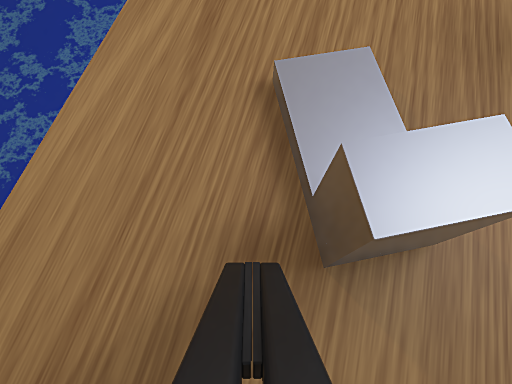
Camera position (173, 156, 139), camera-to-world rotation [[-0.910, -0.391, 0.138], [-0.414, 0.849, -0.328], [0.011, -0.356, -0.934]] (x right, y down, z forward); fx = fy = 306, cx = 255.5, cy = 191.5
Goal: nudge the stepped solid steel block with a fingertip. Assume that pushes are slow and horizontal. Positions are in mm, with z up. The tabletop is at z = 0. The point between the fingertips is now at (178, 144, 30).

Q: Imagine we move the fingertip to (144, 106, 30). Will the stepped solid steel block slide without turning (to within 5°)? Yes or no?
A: No
